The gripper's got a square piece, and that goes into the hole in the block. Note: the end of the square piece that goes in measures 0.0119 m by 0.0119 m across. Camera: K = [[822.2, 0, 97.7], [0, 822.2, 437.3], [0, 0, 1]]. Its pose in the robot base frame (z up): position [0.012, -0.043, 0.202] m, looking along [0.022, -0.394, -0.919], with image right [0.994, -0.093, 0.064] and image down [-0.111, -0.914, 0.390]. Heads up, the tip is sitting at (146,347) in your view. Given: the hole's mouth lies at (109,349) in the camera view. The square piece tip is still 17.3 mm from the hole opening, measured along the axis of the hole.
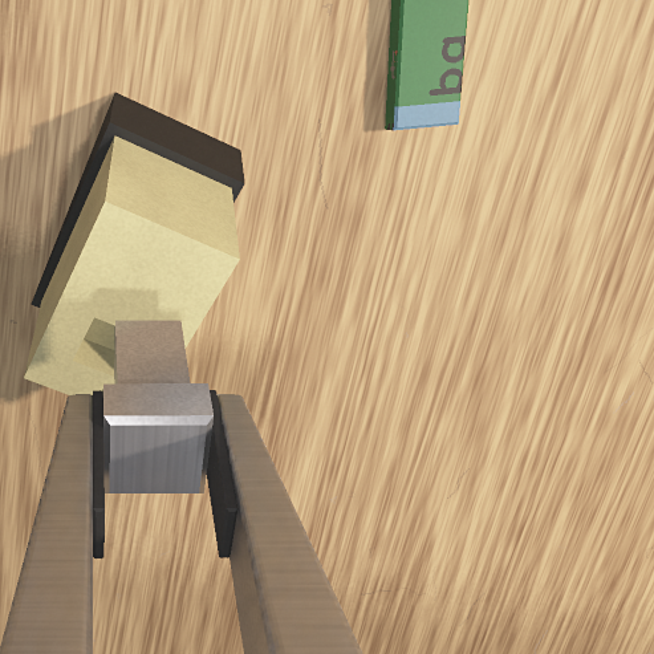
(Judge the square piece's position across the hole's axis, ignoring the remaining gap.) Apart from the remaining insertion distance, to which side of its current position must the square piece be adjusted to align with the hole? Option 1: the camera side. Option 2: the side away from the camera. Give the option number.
2

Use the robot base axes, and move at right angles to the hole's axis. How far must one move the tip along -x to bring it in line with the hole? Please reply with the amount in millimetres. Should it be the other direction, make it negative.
+9

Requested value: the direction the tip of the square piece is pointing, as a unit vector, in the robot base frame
[0.09, 0.31, -0.95]
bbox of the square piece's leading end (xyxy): [114, 320, 181, 373]
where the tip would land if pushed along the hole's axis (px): (149,297)

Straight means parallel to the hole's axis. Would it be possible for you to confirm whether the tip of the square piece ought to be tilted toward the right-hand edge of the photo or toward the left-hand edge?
It ought to be tilted toward the right-hand edge.

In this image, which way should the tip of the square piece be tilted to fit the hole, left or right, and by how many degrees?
Right, 4 degrees

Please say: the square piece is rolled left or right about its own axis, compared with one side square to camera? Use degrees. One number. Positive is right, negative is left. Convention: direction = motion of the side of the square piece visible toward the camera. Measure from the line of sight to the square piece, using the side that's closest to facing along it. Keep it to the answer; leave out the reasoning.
+6
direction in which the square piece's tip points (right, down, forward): [0.00, -0.66, 0.75]
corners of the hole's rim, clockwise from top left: (94,317), (147,338), (124,380), (72,360)

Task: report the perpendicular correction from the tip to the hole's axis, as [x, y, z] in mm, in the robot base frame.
[-8.6, -11.5, -5.1]
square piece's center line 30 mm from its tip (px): (156,457)

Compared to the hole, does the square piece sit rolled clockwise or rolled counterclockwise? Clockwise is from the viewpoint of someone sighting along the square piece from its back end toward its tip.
counterclockwise

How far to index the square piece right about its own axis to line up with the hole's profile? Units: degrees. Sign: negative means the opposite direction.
+23

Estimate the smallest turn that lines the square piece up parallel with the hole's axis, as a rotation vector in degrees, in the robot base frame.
[0, -4, -1]
